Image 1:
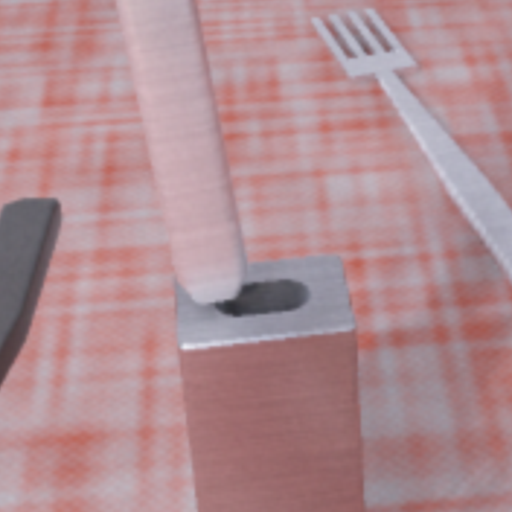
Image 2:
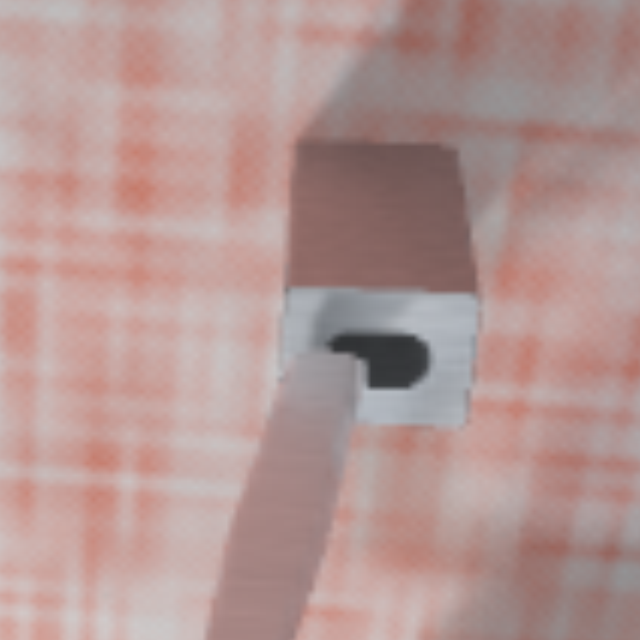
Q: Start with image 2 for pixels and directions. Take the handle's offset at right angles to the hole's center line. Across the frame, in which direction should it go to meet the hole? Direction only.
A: right
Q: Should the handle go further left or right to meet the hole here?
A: right
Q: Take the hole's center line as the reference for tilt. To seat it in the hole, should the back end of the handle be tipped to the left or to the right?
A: right
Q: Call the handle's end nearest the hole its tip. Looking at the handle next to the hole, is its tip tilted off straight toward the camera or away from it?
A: Its tip is tilted off away from the camera.
